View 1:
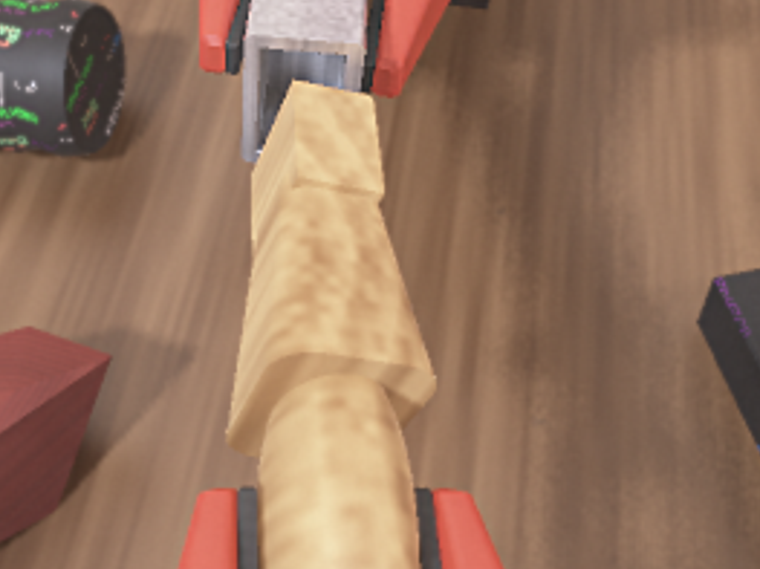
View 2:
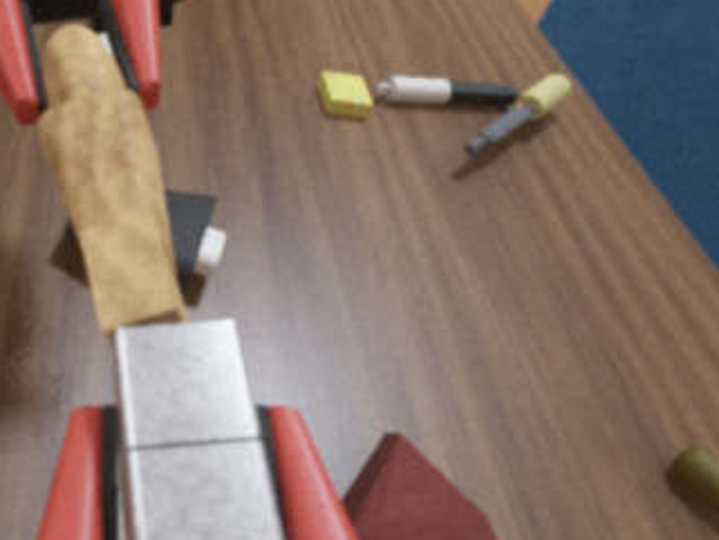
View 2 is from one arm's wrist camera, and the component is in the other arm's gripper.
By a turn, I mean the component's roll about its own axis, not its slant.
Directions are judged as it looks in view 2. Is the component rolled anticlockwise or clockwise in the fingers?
Anticlockwise
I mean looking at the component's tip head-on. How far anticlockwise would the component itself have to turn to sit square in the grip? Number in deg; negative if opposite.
-15
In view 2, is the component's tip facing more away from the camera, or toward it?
Toward
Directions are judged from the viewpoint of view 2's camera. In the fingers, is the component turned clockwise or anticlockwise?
Anticlockwise
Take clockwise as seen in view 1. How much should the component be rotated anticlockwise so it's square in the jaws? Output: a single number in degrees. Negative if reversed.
15
